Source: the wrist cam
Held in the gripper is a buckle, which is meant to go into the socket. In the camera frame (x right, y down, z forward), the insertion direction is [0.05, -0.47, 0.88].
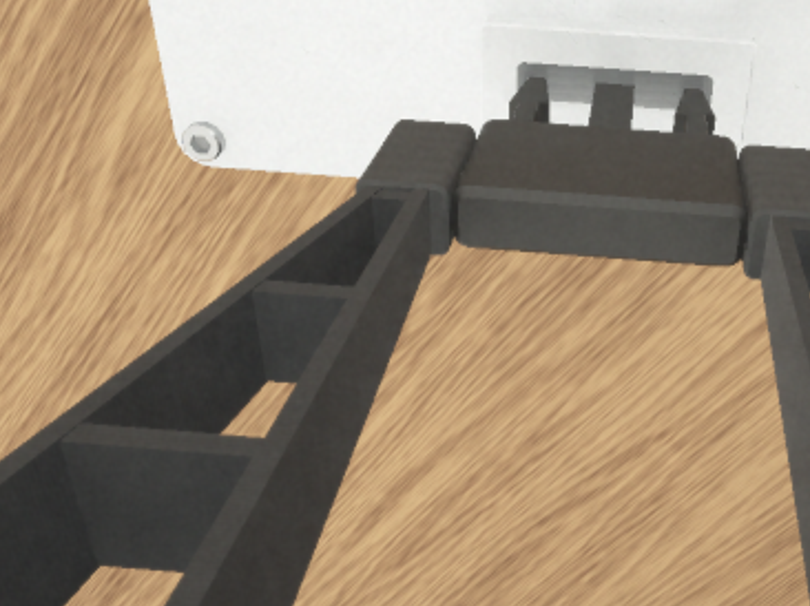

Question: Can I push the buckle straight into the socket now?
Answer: Yes. It's lined up and straight, so guide it straight in.
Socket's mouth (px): (614, 87)
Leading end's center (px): (614, 99)
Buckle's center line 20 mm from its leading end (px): (607, 155)
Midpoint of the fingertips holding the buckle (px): (606, 165)
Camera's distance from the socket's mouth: 14.1 cm
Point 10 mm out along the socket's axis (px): (611, 112)
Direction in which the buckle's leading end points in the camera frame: [0.05, -0.47, 0.88]
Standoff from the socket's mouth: 3.9 mm
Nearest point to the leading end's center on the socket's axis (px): (613, 96)
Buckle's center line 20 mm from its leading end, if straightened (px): (607, 155)
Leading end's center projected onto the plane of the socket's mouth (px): (615, 89)
